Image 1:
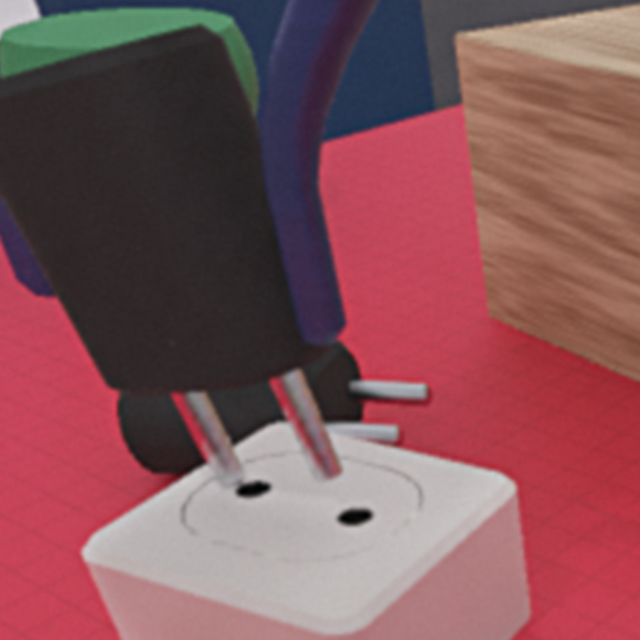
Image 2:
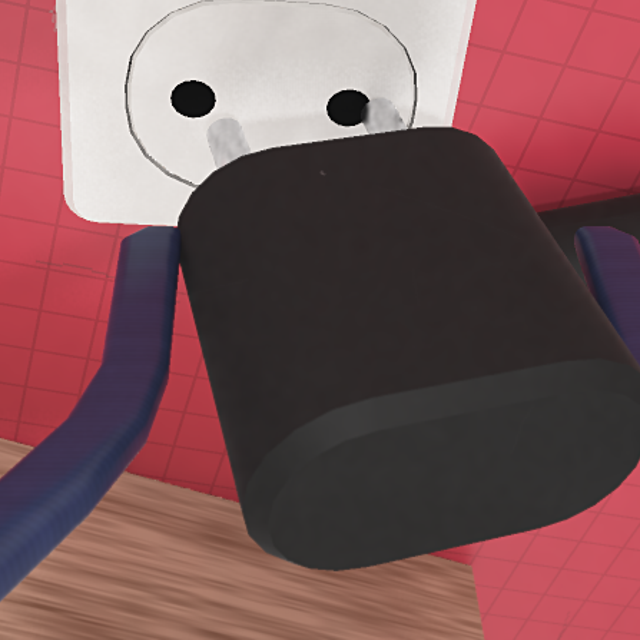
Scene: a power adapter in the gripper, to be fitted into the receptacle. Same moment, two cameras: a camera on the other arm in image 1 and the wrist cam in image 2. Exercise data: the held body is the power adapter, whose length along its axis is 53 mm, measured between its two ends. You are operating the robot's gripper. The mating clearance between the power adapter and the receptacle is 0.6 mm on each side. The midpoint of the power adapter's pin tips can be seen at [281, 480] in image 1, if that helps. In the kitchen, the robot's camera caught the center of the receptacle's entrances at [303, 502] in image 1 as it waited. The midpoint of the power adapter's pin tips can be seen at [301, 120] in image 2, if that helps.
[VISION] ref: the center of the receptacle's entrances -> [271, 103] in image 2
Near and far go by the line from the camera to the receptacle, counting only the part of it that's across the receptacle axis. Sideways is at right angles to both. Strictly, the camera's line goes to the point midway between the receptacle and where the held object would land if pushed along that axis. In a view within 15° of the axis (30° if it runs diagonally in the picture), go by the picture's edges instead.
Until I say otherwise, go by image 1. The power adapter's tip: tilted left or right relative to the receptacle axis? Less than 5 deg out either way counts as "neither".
right

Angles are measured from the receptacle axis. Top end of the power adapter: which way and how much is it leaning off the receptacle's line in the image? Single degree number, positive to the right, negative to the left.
-9.3°

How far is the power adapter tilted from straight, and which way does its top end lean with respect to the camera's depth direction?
9.2 degrees, top end away from the camera

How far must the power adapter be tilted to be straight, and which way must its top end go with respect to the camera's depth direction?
9.2 degrees, top end toward the camera

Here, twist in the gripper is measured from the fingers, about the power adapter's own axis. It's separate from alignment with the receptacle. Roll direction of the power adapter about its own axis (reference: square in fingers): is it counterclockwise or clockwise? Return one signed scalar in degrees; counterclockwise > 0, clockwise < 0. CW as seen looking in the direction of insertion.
0.0

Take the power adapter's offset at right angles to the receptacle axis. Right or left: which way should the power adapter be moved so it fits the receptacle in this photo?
right

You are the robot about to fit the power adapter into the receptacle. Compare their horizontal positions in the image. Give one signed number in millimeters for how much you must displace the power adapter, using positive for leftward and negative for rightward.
-2.2 mm

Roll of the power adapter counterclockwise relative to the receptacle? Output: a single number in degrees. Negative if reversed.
+3.8

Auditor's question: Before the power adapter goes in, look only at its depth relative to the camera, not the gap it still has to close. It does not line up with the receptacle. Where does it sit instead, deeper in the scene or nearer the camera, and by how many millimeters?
Deeper in the scene, 2.9 mm
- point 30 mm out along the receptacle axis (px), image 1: [245, 295]
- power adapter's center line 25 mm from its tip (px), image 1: [198, 306]
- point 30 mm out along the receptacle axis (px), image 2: [272, 271]
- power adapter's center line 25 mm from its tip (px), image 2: [362, 256]
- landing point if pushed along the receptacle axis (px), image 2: [300, 108]
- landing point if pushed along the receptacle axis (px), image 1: [285, 496]
